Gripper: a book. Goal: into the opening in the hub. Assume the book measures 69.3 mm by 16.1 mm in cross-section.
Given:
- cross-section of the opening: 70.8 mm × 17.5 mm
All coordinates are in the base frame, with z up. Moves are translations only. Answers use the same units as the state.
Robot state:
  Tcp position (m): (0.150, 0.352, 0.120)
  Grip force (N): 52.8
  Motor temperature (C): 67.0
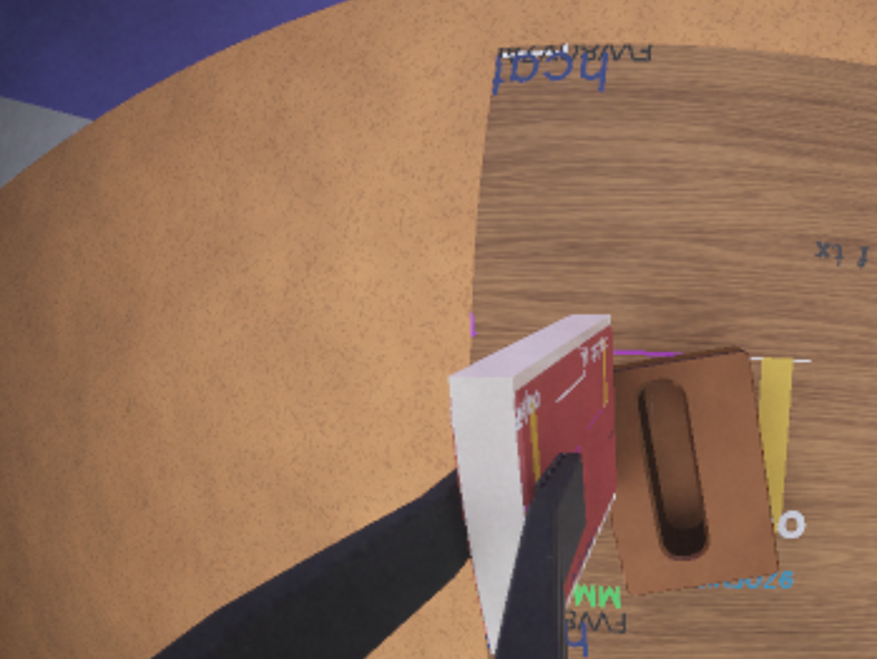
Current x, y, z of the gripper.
(0.150, 0.352, 0.120)
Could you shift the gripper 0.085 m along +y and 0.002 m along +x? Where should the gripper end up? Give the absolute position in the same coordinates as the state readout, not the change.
(0.152, 0.437, 0.120)
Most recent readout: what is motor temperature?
67.0 C
